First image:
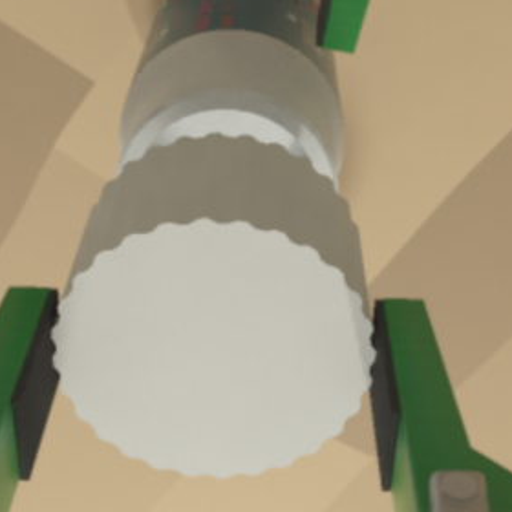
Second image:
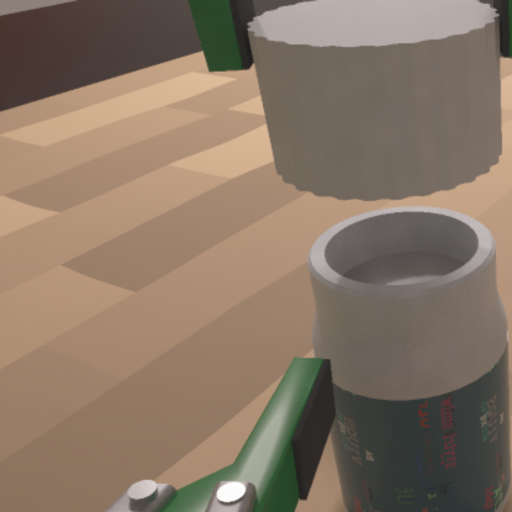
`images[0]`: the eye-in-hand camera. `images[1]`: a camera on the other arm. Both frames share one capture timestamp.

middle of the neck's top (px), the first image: (226, 194)
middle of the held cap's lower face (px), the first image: (222, 257)
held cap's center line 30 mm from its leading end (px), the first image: (214, 354)
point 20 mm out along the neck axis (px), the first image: (221, 242)
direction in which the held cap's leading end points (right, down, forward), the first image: [0.00, -0.48, 0.88]
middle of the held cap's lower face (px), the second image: (390, 153)
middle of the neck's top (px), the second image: (402, 245)
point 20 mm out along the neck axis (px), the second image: (394, 171)
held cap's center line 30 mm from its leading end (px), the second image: (376, 21)
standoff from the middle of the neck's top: 24.4 mm
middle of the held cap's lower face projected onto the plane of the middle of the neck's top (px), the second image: (400, 243)
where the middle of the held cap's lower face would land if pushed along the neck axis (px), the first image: (228, 196)

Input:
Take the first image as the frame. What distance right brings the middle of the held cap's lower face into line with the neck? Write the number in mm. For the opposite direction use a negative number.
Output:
-0.5

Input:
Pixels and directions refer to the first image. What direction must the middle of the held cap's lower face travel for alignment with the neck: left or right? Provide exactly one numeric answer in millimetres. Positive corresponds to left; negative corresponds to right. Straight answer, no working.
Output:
0.5
